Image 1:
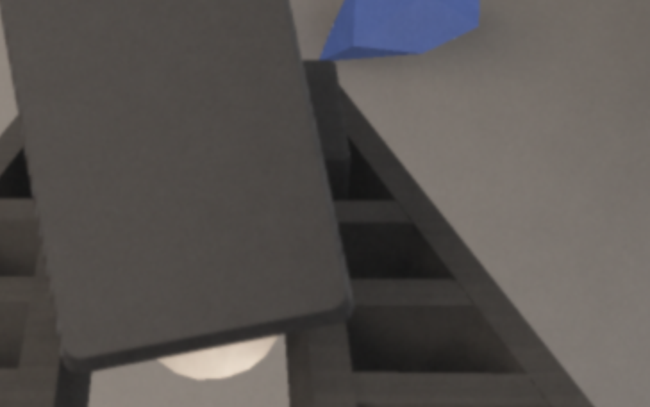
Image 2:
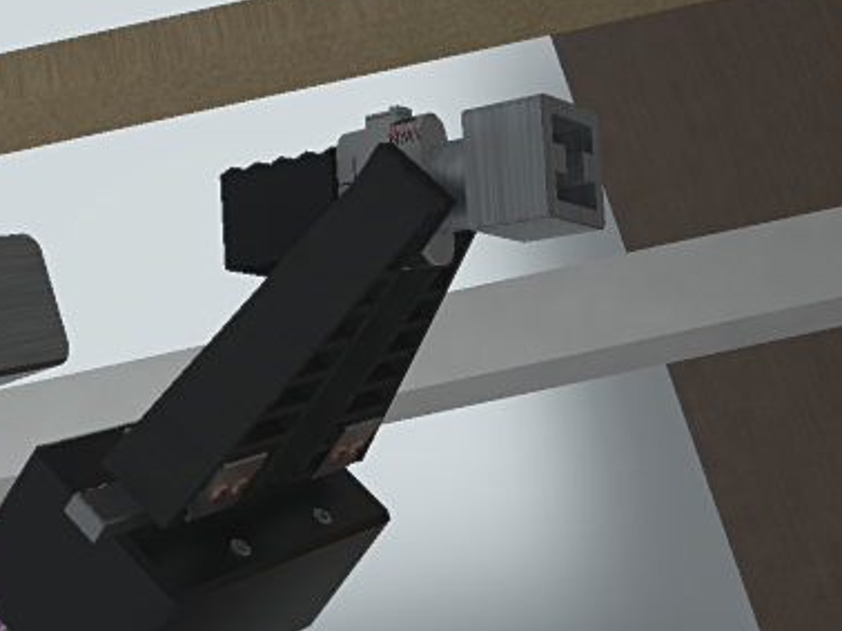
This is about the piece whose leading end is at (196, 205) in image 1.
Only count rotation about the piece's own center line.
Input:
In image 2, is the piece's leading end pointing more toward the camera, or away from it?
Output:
Toward
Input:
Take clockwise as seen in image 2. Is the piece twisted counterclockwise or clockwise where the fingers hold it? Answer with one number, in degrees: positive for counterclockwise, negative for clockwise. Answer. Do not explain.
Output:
-11
